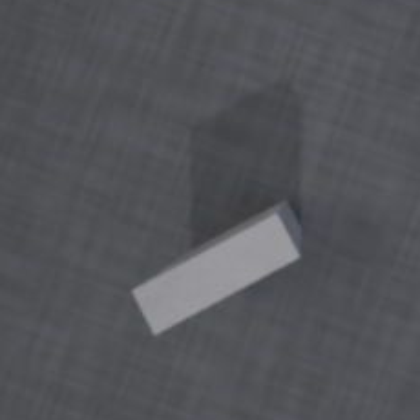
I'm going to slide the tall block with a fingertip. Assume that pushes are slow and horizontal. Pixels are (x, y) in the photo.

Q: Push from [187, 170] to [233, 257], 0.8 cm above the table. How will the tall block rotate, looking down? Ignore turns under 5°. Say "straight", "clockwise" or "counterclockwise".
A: counterclockwise
